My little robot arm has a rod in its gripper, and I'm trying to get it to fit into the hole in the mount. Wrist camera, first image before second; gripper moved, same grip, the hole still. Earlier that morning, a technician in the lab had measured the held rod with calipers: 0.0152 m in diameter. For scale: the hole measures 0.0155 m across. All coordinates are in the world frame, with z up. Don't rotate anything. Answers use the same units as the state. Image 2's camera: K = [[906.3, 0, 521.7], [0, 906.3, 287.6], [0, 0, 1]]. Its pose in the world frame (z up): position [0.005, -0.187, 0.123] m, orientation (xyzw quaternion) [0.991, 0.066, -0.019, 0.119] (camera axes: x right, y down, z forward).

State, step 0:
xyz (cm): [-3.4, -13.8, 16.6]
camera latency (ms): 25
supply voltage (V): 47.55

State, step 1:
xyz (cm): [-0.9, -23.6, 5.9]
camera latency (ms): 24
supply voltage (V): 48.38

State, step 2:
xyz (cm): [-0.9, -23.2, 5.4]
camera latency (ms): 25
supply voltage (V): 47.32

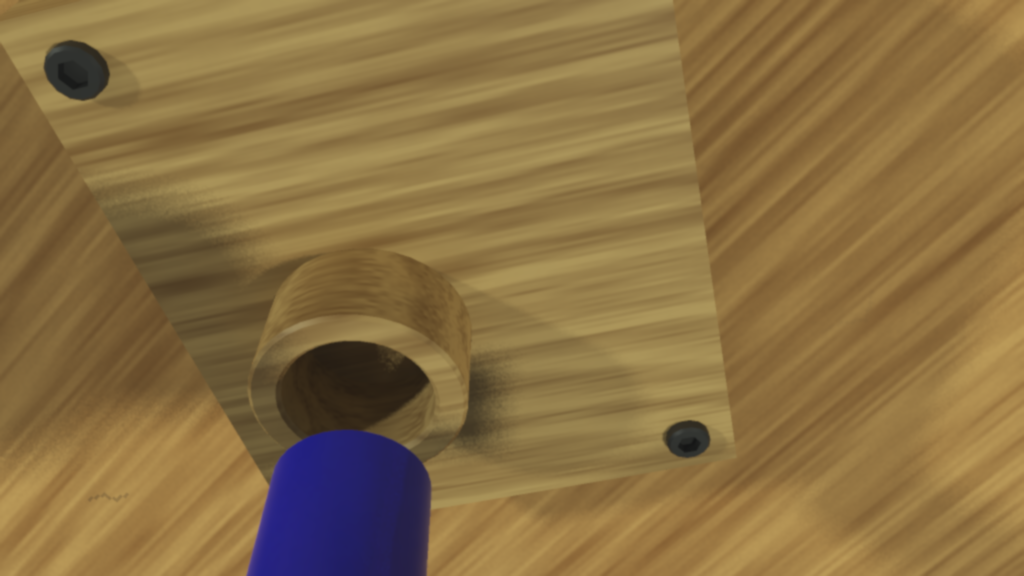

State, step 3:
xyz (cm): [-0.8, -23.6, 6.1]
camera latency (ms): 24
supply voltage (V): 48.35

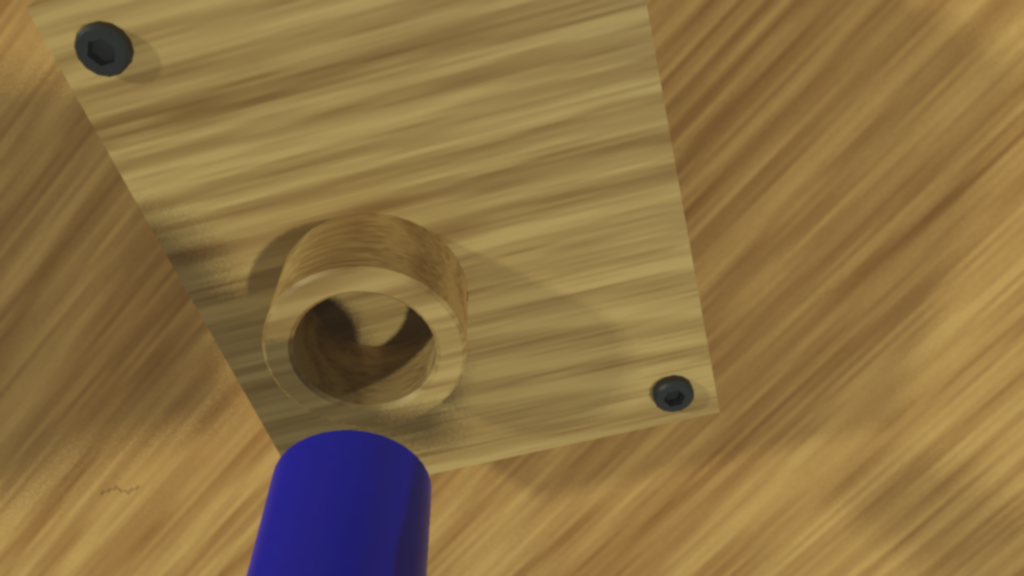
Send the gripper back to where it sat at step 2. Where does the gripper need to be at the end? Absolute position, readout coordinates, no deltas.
[-0.9, -23.2, 5.4]
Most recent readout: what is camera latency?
24 ms
